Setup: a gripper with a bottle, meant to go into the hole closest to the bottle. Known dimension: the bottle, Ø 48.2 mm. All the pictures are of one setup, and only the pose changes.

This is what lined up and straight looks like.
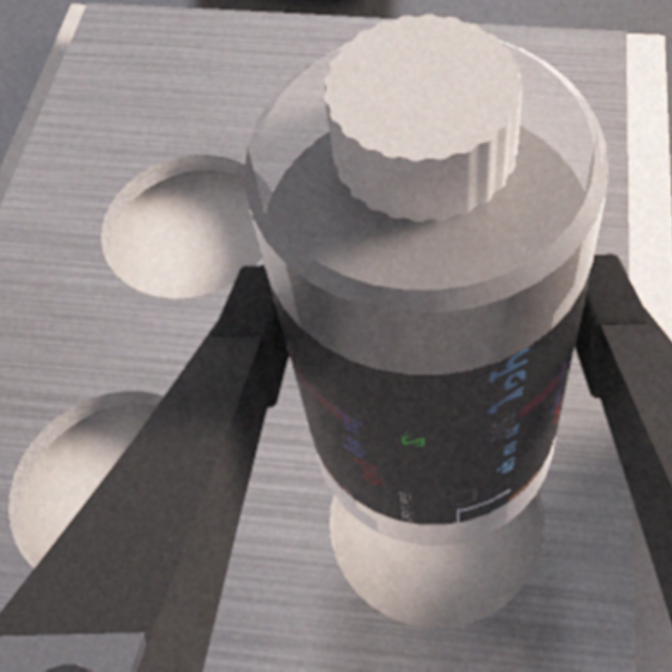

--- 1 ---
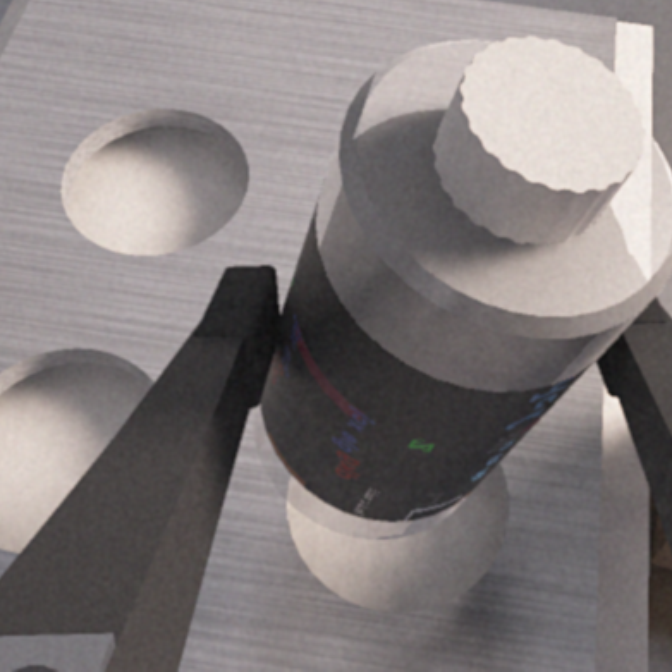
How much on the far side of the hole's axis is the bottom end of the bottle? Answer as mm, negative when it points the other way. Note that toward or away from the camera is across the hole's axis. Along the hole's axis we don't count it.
0.7
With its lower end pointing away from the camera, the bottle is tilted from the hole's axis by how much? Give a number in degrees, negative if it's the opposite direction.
1
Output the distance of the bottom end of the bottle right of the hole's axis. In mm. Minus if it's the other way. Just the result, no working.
-7.7
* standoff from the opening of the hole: 39.1 mm

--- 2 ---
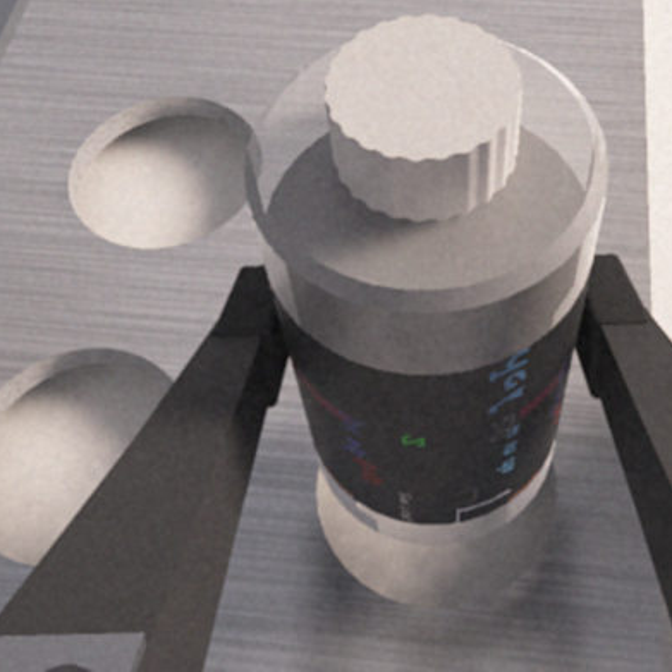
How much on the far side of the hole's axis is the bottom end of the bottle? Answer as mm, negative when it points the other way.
3.5
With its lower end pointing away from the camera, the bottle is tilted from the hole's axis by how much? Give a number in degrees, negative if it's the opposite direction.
0
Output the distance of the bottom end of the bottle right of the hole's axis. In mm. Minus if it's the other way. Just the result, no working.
-0.2
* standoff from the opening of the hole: 20.0 mm

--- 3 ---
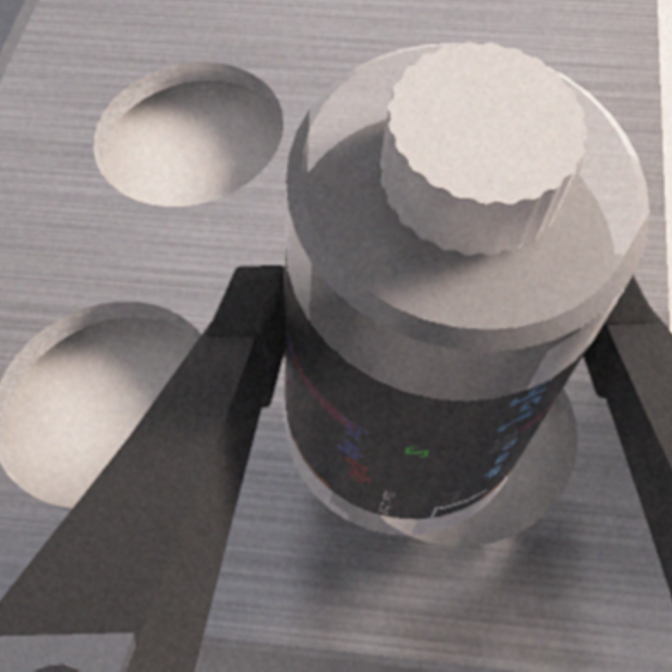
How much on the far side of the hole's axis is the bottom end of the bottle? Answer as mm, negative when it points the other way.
-5.3
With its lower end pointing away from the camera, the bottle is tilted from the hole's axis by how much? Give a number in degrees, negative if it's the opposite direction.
4
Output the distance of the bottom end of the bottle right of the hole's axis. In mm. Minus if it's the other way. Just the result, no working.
-12.0
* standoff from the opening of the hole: 18.0 mm

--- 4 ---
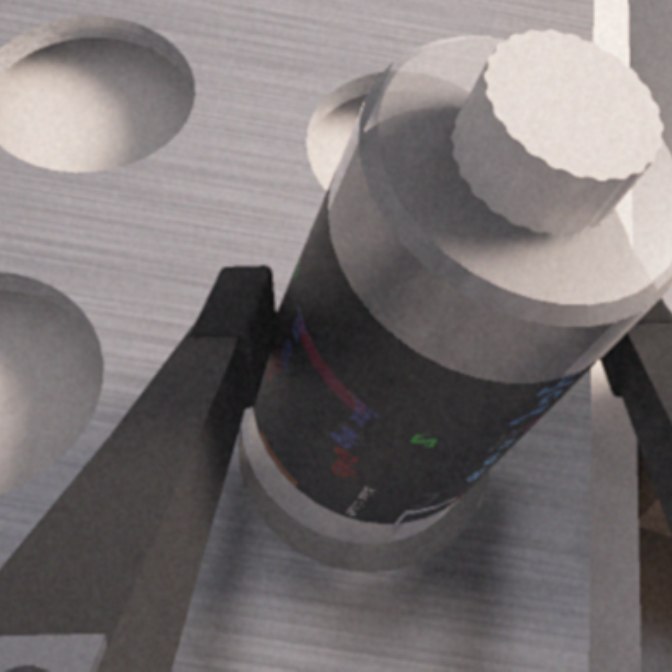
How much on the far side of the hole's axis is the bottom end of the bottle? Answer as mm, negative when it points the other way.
0.6
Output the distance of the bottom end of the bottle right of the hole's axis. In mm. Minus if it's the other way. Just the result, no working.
-2.5
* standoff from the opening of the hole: 5.5 mm

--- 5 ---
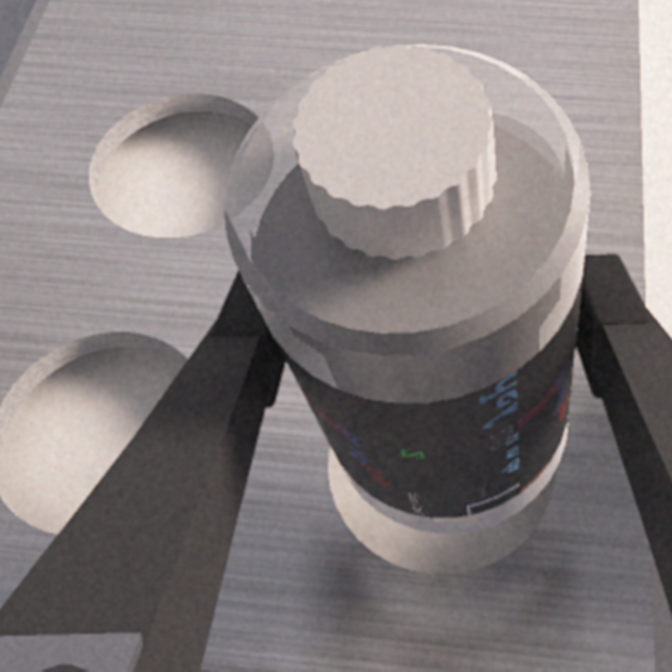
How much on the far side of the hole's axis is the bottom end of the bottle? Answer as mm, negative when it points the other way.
-2.7
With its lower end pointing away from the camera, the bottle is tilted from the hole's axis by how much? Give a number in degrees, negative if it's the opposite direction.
5
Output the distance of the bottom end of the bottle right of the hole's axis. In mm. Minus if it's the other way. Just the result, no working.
1.7
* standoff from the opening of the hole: 28.3 mm

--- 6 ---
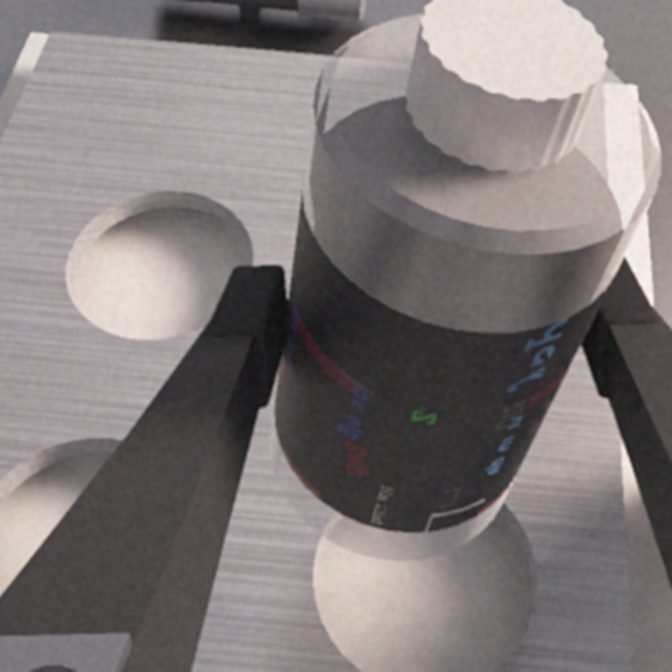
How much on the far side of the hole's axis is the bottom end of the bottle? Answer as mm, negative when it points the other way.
6.4
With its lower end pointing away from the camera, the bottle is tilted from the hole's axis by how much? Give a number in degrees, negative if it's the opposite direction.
-5
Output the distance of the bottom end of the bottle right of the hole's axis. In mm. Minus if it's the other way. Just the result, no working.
-10.2
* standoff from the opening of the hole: 48.8 mm

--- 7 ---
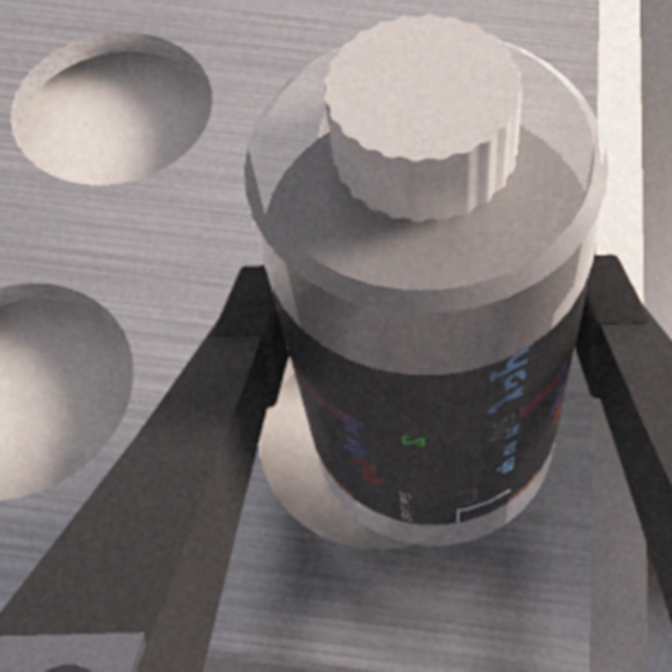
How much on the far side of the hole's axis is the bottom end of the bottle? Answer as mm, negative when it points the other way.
-5.5
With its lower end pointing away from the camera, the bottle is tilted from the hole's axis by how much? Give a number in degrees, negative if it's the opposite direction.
-2
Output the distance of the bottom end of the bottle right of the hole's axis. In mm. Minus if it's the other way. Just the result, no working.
11.8
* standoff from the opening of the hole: 15.9 mm
